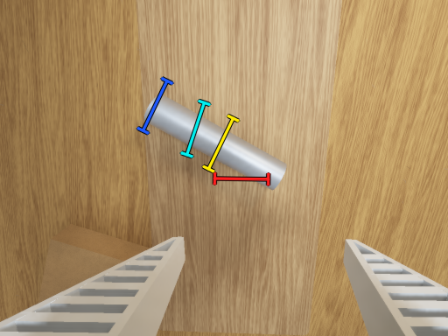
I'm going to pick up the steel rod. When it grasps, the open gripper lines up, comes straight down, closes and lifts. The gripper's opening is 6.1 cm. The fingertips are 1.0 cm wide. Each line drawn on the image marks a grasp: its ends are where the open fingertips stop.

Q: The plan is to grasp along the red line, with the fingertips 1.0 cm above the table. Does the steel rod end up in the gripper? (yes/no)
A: no
